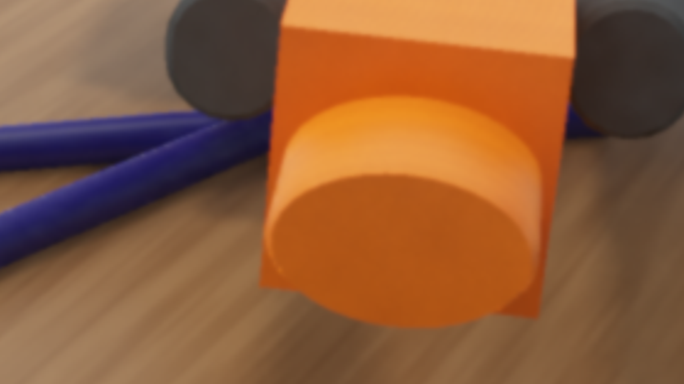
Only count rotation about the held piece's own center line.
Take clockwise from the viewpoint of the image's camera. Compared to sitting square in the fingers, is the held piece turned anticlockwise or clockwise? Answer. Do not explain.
Clockwise
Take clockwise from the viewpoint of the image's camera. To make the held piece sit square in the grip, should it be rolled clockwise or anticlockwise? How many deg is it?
Anticlockwise, 4.2 degrees
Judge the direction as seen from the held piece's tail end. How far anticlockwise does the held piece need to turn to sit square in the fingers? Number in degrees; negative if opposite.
-4.2
